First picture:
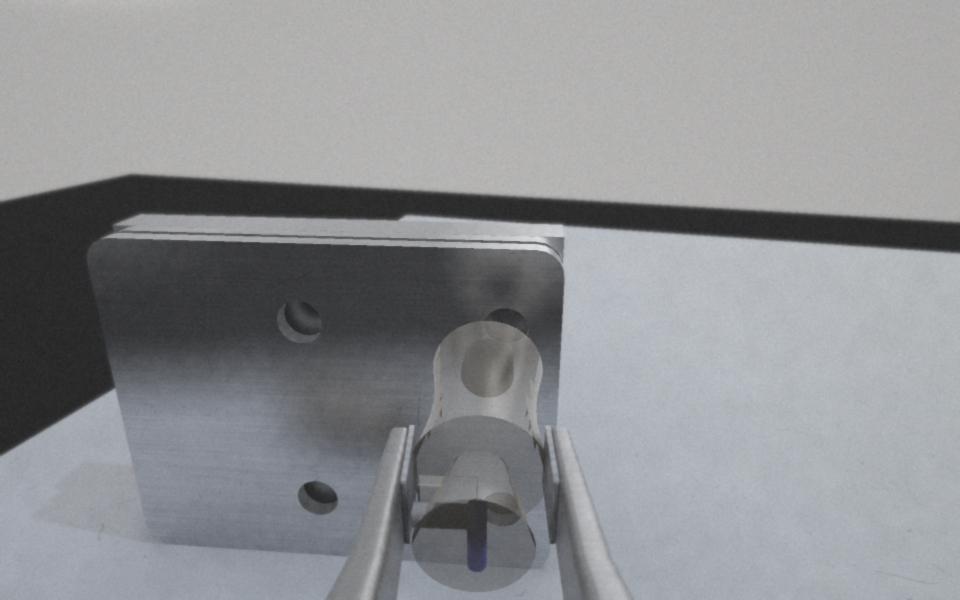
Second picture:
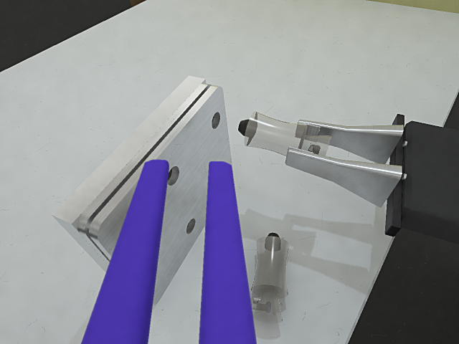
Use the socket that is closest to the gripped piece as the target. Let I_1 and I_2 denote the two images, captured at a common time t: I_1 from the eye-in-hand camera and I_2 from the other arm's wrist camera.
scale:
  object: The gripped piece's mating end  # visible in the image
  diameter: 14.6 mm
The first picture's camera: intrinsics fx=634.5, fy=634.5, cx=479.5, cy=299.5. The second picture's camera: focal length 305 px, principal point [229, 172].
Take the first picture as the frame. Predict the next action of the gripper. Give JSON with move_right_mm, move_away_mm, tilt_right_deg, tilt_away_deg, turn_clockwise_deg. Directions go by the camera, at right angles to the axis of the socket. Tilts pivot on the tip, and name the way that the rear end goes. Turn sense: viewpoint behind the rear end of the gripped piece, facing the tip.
{"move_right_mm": 4.0, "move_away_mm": 3.6, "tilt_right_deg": -3, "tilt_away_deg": -4, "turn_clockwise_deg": 0}
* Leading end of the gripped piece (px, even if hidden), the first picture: [489, 352]
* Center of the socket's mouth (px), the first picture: [505, 330]
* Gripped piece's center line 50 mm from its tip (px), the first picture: [480, 464]
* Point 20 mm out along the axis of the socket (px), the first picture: [502, 356]
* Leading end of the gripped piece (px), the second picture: [240, 125]
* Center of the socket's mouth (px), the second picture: [216, 120]
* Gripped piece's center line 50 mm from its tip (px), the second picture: [297, 141]
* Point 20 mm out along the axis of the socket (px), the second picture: [236, 125]
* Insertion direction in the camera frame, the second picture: [-0.89, -0.28, 0.35]
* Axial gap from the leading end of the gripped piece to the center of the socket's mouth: 25.9 mm
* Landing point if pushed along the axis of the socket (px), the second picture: [213, 119]
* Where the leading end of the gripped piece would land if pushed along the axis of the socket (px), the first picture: [494, 318]
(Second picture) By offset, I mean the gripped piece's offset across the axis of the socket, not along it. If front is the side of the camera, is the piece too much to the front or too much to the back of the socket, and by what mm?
Too much to the front, 5.3 mm.
